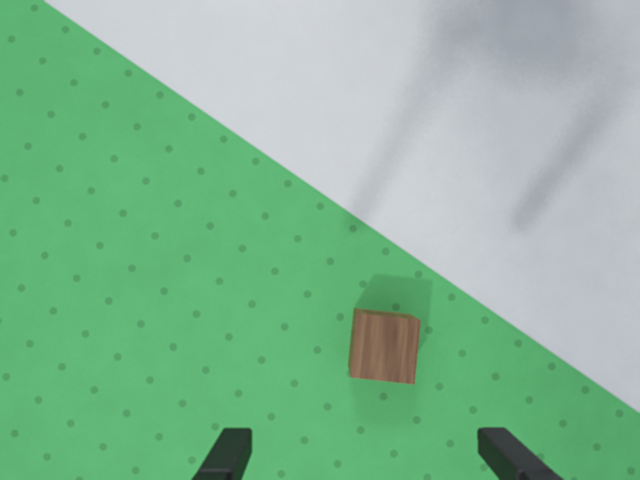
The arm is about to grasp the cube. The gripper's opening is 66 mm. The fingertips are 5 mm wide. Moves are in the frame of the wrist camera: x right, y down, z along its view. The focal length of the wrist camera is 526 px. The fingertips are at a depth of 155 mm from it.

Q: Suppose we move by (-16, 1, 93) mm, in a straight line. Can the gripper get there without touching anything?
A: No.

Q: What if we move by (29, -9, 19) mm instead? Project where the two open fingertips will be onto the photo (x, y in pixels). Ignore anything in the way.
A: (347, 393) and (547, 392)

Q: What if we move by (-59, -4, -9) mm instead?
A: (36, 436) and (273, 436)

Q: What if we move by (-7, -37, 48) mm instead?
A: (251, 297) and (422, 297)
